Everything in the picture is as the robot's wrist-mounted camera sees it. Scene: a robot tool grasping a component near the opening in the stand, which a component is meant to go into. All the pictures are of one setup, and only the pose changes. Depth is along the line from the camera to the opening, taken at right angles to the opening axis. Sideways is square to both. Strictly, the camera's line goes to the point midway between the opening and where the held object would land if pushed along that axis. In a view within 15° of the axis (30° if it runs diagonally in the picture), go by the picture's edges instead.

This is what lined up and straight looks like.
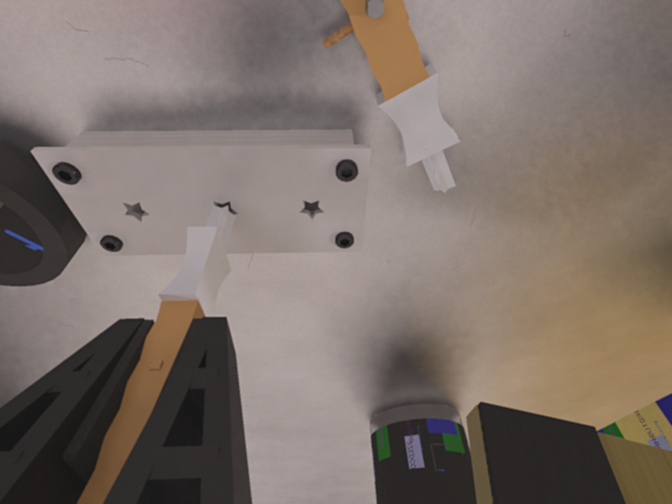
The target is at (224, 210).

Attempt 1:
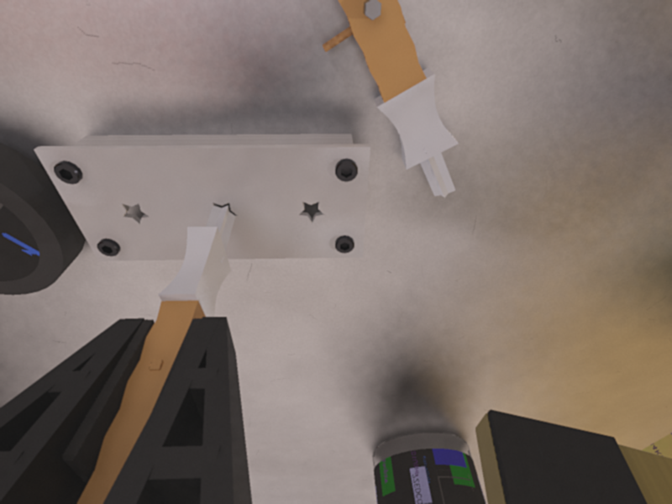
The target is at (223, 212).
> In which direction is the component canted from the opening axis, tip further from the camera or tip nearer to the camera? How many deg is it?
Nearer, 4.7°
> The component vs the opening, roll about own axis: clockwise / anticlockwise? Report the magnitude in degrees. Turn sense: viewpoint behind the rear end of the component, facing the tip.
0.0°
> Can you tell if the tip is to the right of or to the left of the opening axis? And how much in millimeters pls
0.0 mm
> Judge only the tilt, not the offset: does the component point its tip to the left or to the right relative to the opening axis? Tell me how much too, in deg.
Left, 2.9°
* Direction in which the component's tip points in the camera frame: [-0.03, -0.71, 0.71]

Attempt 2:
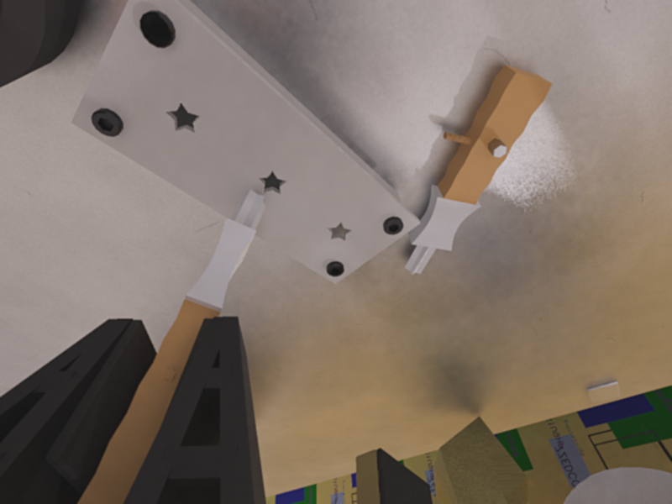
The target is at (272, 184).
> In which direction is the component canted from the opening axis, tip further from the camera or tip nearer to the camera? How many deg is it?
Nearer, 14.0°
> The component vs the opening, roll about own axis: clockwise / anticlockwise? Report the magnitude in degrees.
Anticlockwise, 18.5°
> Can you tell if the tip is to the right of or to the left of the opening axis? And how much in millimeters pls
Left, 3.3 mm
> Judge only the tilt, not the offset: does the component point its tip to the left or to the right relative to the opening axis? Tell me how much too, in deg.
Right, 10.8°
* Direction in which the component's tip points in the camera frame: [0.20, -0.79, 0.58]

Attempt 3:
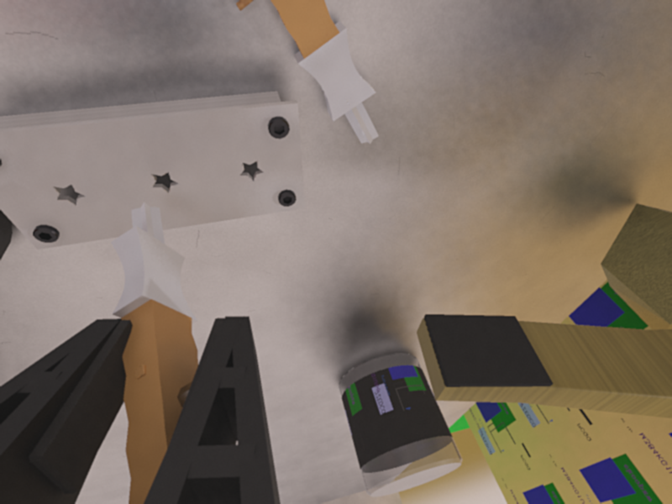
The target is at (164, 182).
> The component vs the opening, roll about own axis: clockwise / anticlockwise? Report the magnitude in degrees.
Anticlockwise, 23.8°
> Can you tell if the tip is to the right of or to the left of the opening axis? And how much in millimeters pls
Left, 2.9 mm
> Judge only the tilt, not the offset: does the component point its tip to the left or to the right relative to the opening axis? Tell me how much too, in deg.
Left, 9.6°
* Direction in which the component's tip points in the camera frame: [-0.40, -0.70, 0.59]

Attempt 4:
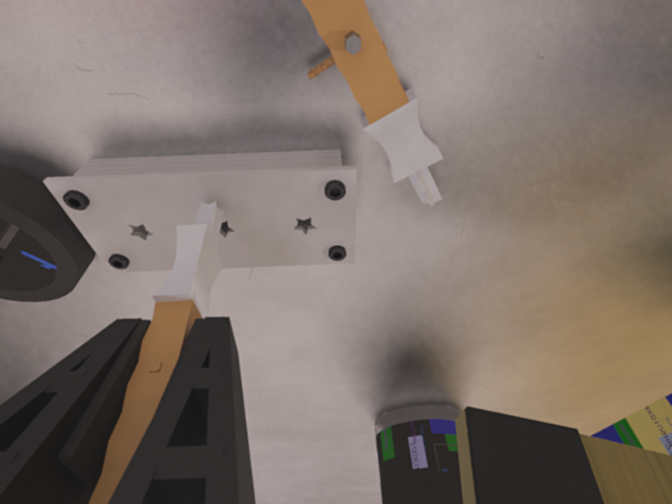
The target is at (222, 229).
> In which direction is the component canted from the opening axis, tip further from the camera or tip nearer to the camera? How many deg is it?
Nearer, 0.4°
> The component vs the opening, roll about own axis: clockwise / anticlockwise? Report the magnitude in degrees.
Clockwise, 1.8°
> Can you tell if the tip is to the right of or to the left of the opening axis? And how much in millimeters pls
Left, 4.3 mm
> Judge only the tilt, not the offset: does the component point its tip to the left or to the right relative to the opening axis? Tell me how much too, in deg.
Left, 3.9°
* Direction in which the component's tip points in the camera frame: [-0.08, -0.73, 0.68]

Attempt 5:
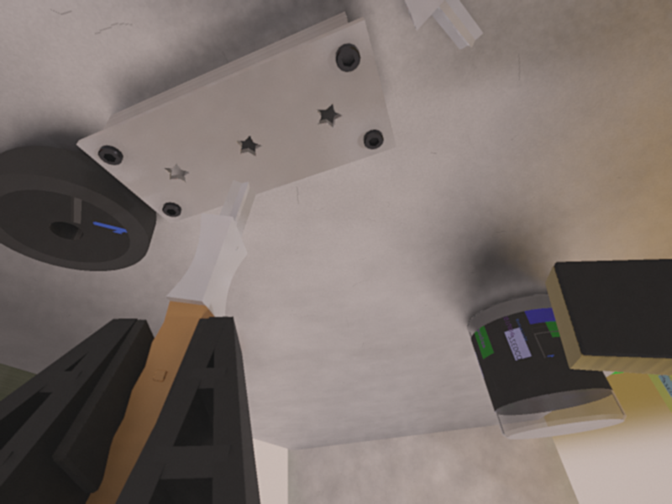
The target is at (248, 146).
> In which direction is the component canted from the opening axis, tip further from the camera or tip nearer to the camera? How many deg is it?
Nearer, 8.0°
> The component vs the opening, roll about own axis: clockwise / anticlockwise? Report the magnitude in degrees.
Clockwise, 20.3°
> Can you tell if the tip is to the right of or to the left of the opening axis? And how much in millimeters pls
Left, 0.1 mm
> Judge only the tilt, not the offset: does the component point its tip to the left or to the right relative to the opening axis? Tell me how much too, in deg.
Right, 10.4°
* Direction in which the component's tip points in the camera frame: [0.13, -0.85, 0.52]

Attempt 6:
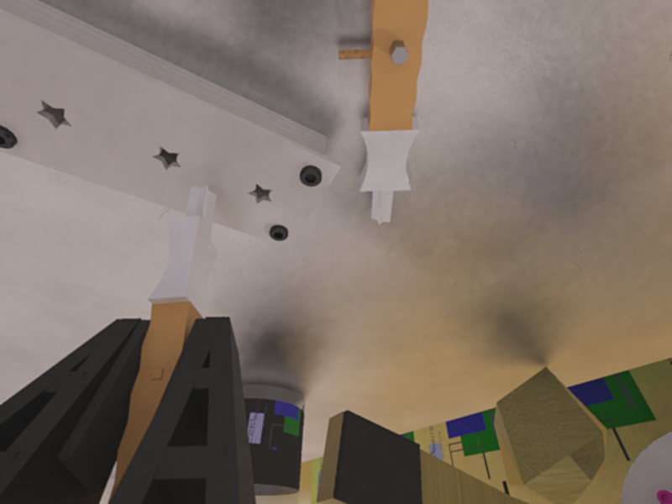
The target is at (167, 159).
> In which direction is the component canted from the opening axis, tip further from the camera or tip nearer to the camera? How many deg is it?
Nearer, 1.7°
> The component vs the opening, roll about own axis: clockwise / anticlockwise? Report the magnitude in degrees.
Anticlockwise, 27.1°
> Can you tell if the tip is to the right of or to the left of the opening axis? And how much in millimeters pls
Right, 10.1 mm
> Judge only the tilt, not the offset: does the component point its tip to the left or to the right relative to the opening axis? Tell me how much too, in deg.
Left, 8.8°
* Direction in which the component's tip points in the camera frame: [-0.09, -0.82, 0.56]

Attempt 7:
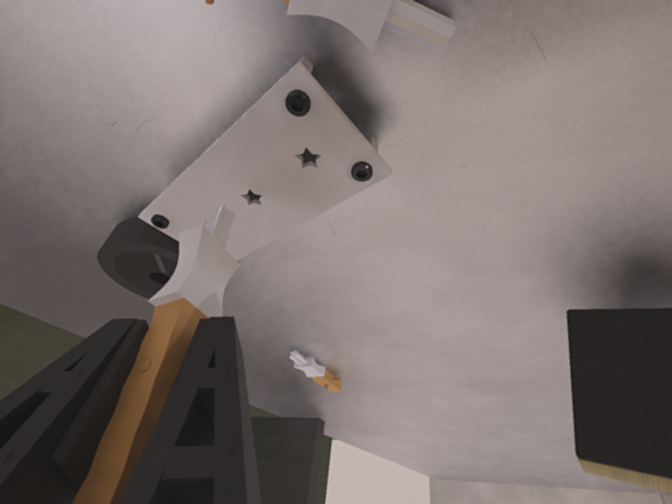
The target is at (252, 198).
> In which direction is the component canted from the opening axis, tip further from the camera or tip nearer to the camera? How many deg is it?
Further, 10.0°
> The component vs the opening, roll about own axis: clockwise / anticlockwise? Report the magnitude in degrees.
Clockwise, 18.3°
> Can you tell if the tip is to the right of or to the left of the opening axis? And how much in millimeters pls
Left, 5.6 mm
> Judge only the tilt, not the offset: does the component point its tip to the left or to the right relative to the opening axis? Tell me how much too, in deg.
Left, 3.9°
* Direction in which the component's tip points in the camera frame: [-0.03, -0.71, 0.71]
